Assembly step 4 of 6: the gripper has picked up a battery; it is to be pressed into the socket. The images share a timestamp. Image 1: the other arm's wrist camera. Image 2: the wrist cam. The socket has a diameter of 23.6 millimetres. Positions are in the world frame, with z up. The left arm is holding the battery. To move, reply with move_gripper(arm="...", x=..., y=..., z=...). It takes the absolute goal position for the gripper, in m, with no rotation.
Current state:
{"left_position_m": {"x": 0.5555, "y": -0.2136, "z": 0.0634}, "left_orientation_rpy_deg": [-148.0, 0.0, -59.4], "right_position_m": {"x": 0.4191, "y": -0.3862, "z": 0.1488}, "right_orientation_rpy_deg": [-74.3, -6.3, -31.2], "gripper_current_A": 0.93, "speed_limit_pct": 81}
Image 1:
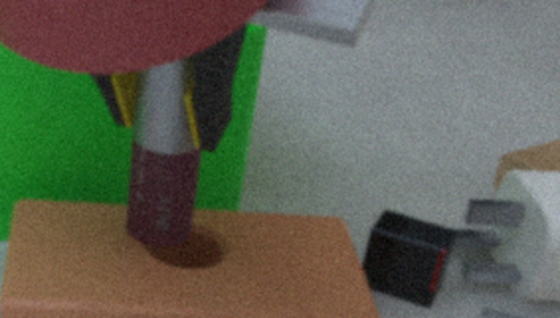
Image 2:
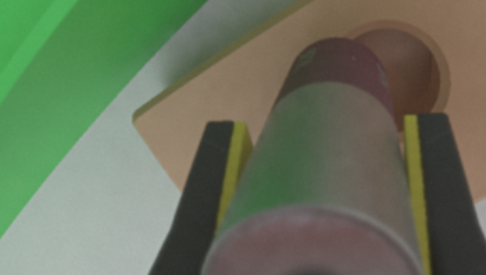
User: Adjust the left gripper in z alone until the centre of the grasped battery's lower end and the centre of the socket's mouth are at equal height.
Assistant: move_gripper(arm="left", x=0.5555, y=-0.2136, z=0.0611)
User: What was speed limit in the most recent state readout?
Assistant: 81%
